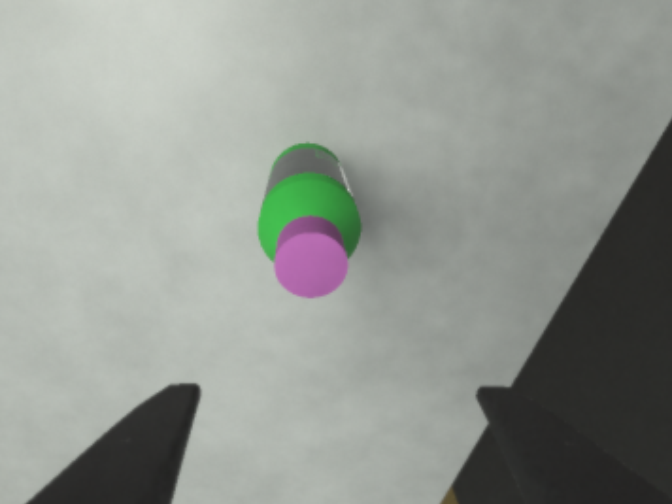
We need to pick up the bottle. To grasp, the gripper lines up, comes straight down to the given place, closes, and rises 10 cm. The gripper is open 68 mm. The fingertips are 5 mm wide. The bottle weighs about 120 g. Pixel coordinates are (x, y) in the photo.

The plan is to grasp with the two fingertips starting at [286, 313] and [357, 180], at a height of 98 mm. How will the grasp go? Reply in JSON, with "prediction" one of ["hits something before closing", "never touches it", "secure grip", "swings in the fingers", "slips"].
{"prediction": "secure grip"}
